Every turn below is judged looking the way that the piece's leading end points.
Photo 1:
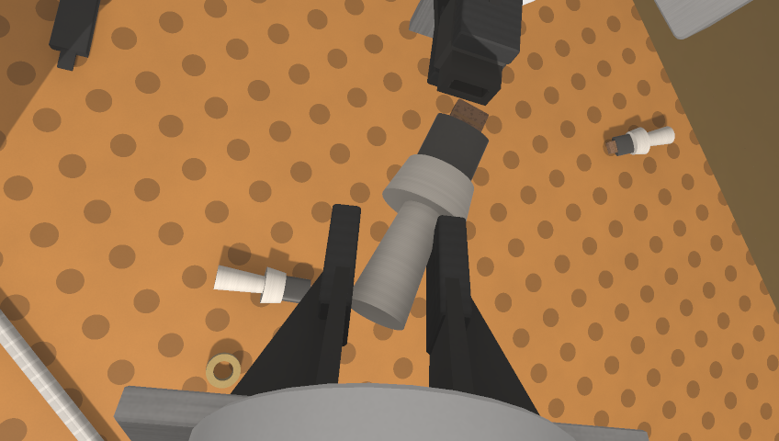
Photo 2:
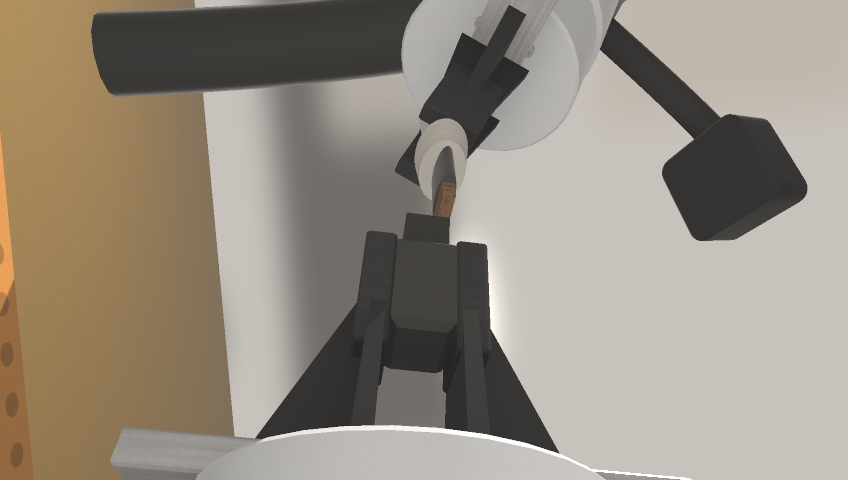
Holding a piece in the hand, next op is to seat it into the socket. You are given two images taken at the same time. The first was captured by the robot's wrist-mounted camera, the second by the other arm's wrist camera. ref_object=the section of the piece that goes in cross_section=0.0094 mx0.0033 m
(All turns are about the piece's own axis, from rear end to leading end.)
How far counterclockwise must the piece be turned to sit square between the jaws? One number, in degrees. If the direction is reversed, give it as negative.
9
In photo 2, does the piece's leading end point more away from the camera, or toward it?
Toward
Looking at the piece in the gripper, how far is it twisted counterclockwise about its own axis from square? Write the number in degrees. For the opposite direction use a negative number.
-9
